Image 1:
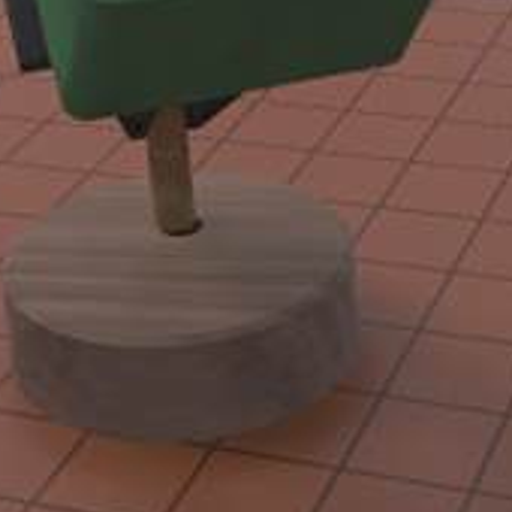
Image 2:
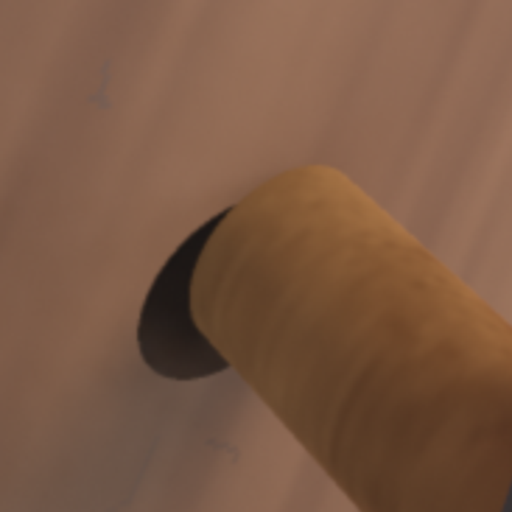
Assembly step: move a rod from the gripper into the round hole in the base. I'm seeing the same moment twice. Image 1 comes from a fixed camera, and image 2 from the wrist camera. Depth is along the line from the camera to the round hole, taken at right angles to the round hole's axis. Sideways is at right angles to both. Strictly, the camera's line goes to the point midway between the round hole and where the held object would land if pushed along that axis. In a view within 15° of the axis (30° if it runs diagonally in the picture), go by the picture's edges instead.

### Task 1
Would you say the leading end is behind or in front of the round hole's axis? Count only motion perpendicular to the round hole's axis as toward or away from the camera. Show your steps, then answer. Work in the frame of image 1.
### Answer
Image 1: leading end at (175, 221), round hole at (181, 226)
Image 2: leading end at (277, 253), round hole at (232, 286)
Let g be the gap along the axis, d the offset away from image 1's camera, and s the offset to the right in image 1
s ≈ -1.6 mm
In image 1 it looks 1.3 mm out along the axis: 0.89 g + 0.45 d = 1.3
In image 2 it looks 2.7 mm across the axis (right is positive): 0.76 d - 0.65 s = 2.7
Solving: g = 0.4 mm, d = 2.2 mm
=> Behind
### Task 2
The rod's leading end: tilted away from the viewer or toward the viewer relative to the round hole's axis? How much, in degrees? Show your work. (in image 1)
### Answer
Leading end at (175, 221)
20 mm back along its center line: (168, 147)
If it were straight, that would be at (169, 148)
The difference has a component of 0.7 px away from the viewer
At about 1.71 px/mm, that's 0.7 / 1.71 = 0.4 mm
Its back end leans asin(0.4 / 20) = 1° that way, so its leading end points toward the viewer
=> Toward, 1°
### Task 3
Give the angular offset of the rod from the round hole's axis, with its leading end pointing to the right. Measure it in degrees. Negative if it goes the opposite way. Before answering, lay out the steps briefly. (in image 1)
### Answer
Leading end at (175, 221)
20 mm back along its center line: (168, 147)
If it were straight, that would be at (169, 148)
The difference has a component of 1.2 px to the left
At about 4.03 px/mm, that's 1.2 / 4.03 = 0.3 mm
Its back end leans asin(0.3 / 20) = 1° that way, so its leading end points to the right
=> 1
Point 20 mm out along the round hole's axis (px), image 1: (175, 152)
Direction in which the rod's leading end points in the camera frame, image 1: [0.07, 0.97, 0.25]
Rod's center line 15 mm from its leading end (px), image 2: (433, 411)
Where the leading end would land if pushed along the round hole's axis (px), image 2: (274, 250)
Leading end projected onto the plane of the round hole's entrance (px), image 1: (175, 222)
